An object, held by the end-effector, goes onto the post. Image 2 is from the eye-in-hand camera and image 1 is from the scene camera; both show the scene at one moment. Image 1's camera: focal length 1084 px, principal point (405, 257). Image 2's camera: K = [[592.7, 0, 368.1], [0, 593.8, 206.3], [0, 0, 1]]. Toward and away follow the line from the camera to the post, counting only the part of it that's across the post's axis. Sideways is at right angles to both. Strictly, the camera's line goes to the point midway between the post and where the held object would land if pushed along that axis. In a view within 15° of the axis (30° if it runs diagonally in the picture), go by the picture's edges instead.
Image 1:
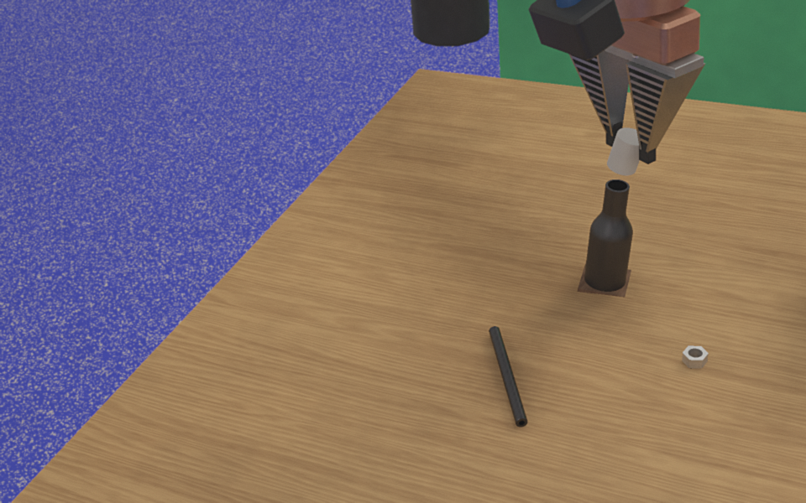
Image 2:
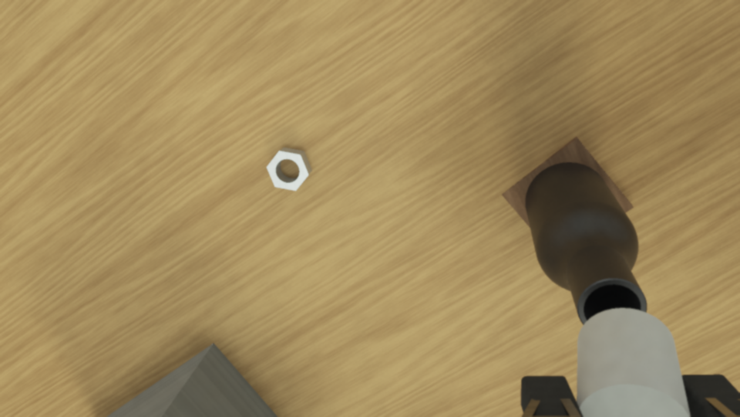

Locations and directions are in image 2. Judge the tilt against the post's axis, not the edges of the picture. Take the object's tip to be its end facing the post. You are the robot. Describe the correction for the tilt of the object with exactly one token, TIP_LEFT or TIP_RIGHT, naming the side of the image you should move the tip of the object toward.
TIP_LEFT
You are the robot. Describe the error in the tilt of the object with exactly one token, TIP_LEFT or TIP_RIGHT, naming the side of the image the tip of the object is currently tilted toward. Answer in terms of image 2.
TIP_RIGHT
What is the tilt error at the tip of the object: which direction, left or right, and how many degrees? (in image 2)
Right, 10.0°
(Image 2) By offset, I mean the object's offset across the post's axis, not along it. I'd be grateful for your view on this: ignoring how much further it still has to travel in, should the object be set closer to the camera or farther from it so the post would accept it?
closer
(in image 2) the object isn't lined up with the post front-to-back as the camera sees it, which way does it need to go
forward, toward the camera
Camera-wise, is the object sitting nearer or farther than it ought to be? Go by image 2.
farther
